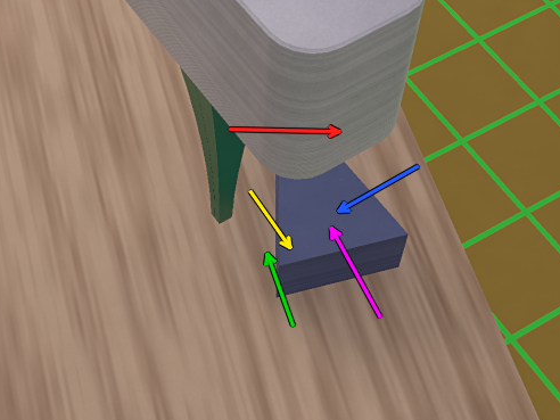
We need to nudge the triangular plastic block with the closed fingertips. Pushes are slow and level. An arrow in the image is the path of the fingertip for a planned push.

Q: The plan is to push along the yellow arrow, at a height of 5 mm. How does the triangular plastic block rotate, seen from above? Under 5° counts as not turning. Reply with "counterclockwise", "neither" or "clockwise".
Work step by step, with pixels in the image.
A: The push goes from (250, 191) to (290, 247).
In the image, it goes mostly down.
The center of mass is at (318, 209). Projected to the push's height, it's at (316, 219).
The push's line passes left of the center of mass.
Pushing down, left of the center of mass, turns it counterclockwise.
Answer: counterclockwise
